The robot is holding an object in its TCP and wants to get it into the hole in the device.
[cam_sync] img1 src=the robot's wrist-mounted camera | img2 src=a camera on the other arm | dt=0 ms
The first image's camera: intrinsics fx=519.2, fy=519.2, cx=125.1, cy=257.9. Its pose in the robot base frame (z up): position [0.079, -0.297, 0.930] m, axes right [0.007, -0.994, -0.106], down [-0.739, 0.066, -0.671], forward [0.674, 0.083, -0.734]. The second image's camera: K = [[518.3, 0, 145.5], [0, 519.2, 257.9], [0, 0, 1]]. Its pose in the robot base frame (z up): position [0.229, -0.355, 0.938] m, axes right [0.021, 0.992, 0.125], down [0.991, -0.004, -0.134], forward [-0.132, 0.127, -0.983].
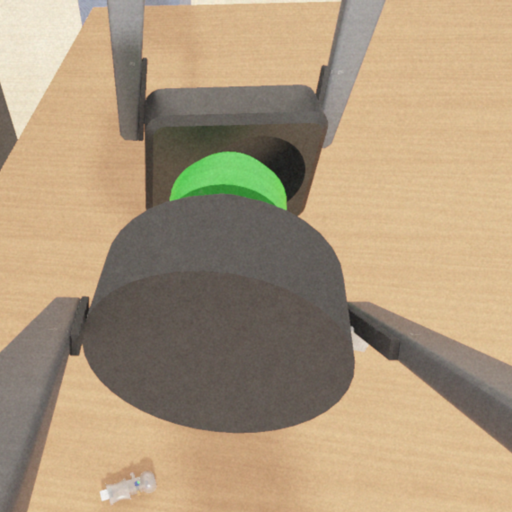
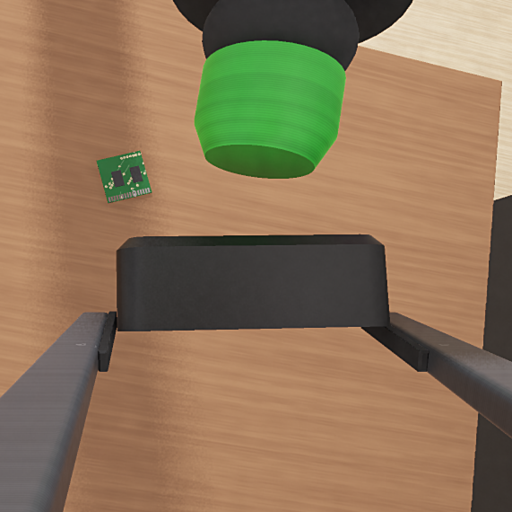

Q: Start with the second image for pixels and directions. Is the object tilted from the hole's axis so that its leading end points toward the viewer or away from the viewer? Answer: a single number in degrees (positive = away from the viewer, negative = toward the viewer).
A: 0.0

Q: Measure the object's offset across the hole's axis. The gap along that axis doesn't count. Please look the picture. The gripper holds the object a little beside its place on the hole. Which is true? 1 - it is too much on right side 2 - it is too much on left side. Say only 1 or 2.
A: 1

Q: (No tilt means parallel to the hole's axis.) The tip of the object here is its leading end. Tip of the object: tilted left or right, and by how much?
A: Left by 11.1°

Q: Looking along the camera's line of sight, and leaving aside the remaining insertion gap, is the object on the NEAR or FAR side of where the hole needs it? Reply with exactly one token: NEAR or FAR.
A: NEAR

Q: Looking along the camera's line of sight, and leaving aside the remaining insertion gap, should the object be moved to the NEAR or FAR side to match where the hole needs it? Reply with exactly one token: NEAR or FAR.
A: FAR

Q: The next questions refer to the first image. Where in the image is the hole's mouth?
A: [253, 178]

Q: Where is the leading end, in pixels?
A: [228, 188]

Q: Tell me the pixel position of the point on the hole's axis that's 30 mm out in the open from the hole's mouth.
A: [270, 245]

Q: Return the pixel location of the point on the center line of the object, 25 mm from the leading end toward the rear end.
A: [222, 247]

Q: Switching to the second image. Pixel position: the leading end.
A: [258, 163]

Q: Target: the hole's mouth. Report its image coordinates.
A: [201, 249]

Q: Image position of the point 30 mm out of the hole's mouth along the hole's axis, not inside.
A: [197, 126]

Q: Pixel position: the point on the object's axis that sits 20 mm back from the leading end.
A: [272, 76]

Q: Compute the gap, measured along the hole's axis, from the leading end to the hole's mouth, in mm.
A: 17.5

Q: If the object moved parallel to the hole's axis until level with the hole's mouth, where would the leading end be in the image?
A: [261, 242]

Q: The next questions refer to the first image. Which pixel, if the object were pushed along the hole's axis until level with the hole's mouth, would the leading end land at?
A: [221, 152]

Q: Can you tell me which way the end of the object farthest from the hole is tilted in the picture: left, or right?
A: Left

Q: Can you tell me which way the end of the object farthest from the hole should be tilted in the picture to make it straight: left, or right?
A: Right
